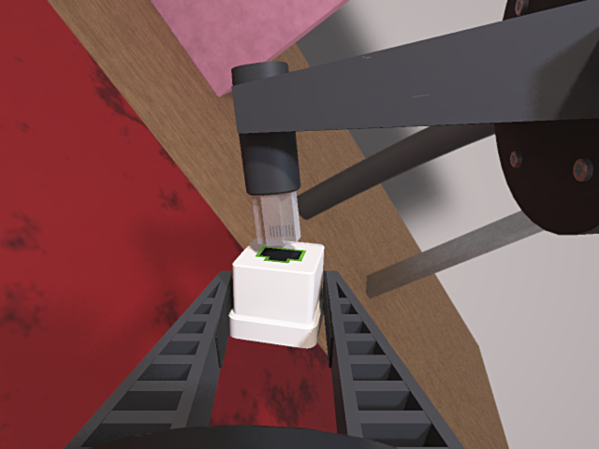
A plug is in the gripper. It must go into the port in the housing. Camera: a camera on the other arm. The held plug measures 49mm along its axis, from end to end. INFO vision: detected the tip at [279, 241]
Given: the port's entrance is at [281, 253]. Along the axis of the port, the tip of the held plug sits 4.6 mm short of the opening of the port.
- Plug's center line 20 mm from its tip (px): [272, 174]
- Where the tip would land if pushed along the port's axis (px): [279, 255]
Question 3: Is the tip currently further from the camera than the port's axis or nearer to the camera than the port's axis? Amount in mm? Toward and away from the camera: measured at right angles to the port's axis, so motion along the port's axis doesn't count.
Nearer, 1.5 mm
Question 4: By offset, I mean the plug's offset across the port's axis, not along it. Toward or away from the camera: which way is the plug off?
Toward the camera
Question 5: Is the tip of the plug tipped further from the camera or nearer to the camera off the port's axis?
Nearer
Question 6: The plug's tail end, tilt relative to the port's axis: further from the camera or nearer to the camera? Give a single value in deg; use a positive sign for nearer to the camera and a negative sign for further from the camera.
-5
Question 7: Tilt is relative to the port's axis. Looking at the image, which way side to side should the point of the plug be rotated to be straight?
Left
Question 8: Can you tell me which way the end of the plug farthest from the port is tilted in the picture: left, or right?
Left
